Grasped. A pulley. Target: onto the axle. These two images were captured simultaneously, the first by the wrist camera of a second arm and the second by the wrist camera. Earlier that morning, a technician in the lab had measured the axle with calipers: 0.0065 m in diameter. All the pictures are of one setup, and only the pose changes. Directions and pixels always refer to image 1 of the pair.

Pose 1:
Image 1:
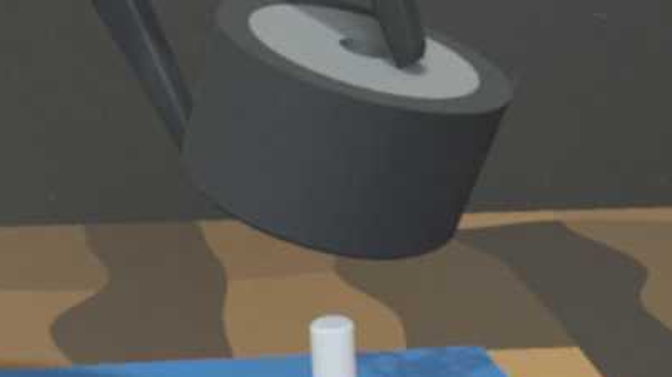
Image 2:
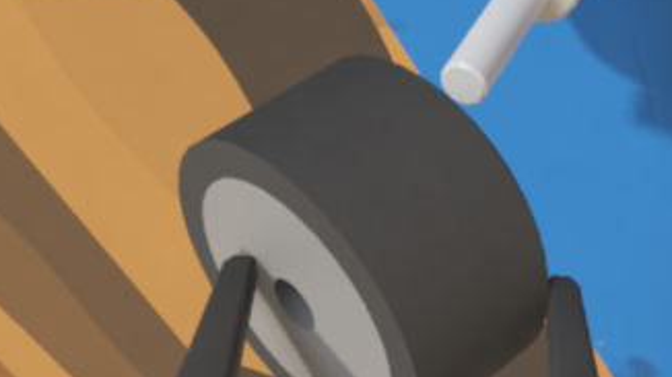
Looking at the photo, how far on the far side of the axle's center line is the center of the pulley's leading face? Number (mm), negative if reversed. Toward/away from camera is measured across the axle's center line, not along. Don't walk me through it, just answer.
5.8
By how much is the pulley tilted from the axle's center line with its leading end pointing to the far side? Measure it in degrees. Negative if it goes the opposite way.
9
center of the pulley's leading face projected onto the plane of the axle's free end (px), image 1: (323, 309)
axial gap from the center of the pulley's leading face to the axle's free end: 19.1 mm

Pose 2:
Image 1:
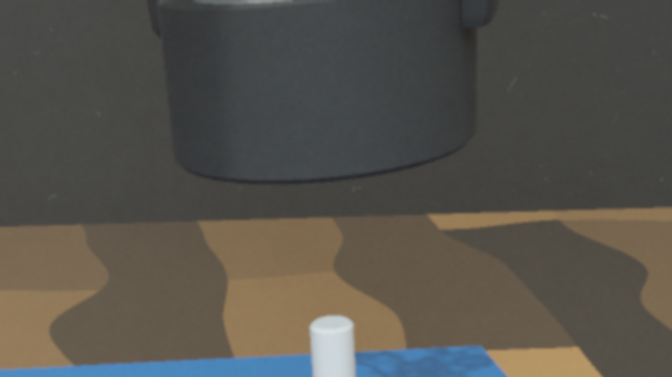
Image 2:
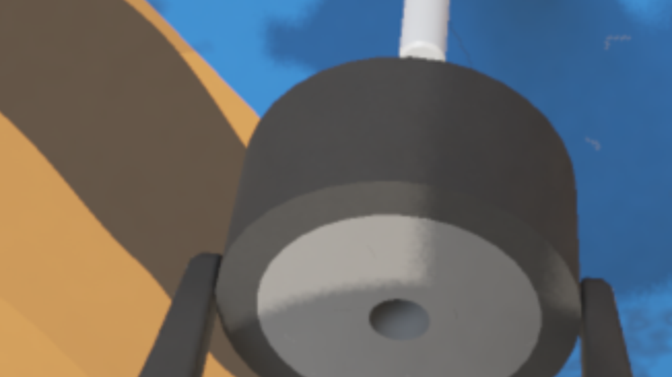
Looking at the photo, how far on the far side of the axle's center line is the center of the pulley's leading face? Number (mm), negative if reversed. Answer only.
0.0
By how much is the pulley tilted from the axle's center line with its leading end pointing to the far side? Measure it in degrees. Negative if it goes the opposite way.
0
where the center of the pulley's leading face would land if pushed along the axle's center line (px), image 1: (331, 322)
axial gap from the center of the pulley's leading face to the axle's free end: 27.1 mm

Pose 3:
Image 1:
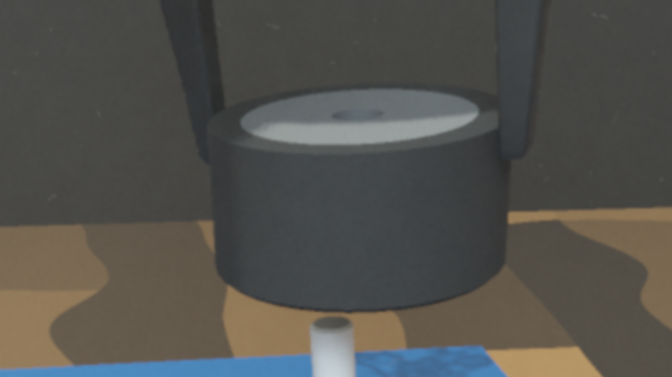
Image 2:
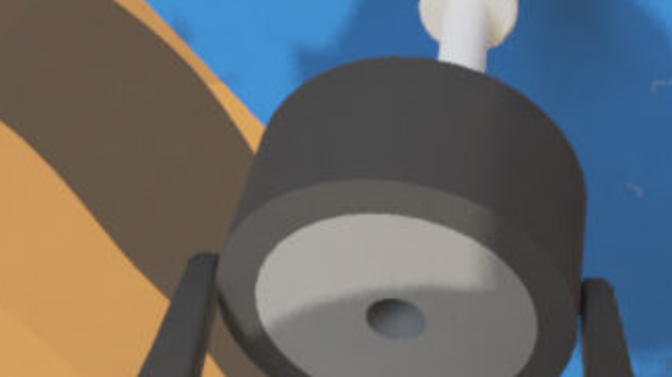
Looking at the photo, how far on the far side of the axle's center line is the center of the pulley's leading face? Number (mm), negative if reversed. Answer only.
1.6
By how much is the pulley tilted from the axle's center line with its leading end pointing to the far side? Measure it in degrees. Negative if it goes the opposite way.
1
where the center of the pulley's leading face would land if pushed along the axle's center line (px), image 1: (359, 317)
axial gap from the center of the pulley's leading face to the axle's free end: 8.9 mm

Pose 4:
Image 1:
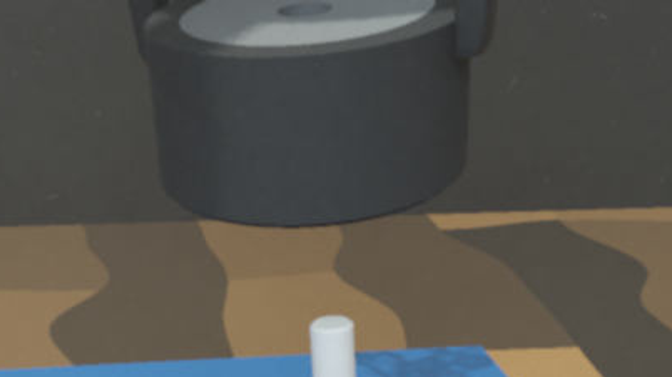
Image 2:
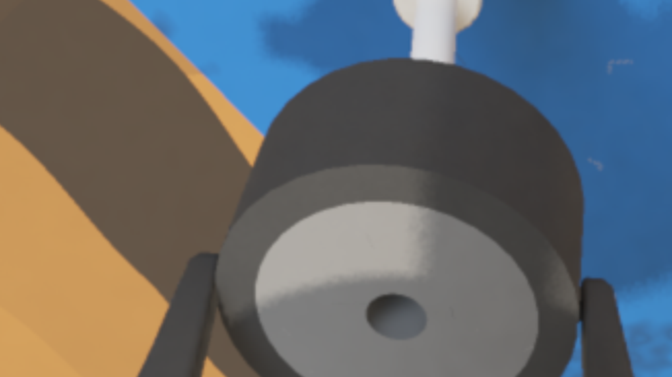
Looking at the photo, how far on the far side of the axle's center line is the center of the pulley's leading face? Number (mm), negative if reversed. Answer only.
-3.9
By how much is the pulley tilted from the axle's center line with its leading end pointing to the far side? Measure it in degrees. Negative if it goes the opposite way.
7
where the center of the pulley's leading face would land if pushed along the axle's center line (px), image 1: (319, 332)
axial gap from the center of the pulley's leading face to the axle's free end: 24.8 mm
